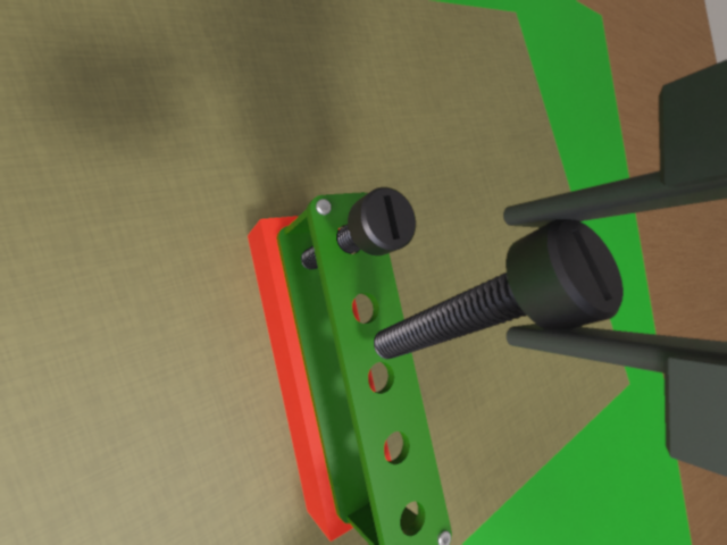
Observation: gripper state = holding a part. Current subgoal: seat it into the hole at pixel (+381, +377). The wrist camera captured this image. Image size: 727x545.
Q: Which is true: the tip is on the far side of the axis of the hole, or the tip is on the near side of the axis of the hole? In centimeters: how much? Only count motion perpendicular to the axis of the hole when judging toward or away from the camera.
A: 0.77 cm to the near side
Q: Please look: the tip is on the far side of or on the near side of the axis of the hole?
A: Near side
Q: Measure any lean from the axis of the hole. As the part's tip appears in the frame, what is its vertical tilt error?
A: Tip tilted down
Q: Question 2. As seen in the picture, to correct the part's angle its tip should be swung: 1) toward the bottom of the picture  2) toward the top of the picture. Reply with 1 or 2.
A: 2
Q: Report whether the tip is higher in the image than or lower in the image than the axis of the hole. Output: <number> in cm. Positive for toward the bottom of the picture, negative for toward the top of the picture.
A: -1.33
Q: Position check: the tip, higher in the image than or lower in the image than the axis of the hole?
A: Higher
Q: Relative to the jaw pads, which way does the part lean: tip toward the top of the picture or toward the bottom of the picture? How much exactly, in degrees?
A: 20 degrees down
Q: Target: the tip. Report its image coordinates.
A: (385, 344)
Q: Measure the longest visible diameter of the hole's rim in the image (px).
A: 32
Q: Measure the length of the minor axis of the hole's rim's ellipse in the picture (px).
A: 26
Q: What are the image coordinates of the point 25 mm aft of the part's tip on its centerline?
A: (424, 329)
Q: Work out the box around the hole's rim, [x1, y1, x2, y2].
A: [367, 361, 394, 393]
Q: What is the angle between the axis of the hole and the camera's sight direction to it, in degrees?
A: 32
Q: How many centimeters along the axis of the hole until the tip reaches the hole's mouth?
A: 1.29 cm
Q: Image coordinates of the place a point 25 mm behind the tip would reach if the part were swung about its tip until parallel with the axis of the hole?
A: (426, 346)
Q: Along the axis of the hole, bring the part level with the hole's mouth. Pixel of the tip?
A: (369, 343)
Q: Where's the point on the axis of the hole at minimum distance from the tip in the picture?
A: (398, 381)
